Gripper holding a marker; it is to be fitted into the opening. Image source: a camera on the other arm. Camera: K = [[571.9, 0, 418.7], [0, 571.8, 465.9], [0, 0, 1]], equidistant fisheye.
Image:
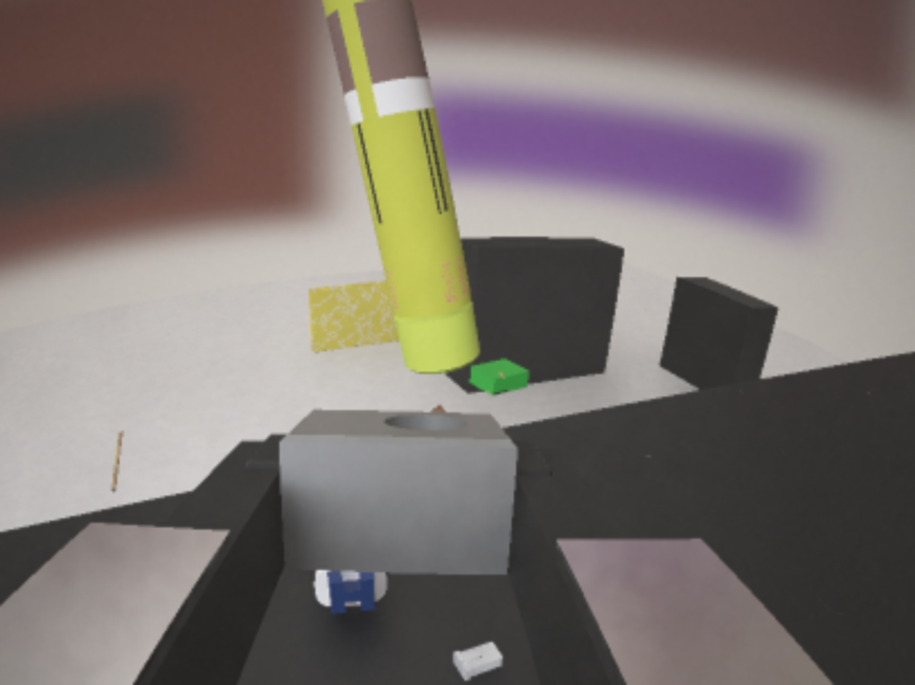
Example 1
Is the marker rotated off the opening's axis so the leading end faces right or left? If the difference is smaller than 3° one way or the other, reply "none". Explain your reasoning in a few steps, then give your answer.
Leading end at (442, 360)
50 mm back along its center line: (393, 118)
If it were straight, that would be at (449, 128)
The difference has a component of 54.2 px left
At about 5.12 px/mm, that's 54.2 / 5.12 = 10.6 mm
Its tail end leans asin(10.6 / 50) = 12° that way, so its leading end points right
=> Right

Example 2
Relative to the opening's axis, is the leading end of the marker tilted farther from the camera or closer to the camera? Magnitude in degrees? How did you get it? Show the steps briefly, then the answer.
If it were straight, the marker would be seen about 86° from end-on
It's seen about 69° from end-on
Its tail end leans 86 - 69 = 17° closer to the camera, so its leading end points farther from the camera
=> Farther, 17°
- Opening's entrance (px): (425, 422)
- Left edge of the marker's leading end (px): (410, 366)
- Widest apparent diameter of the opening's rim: 83 px
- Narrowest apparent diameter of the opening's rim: 15 px
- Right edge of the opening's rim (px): (467, 423)
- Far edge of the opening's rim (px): (426, 415)
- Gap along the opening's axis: 12.3 mm
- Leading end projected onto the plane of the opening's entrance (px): (440, 419)
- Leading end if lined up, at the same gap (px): (427, 361)
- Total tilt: 21°
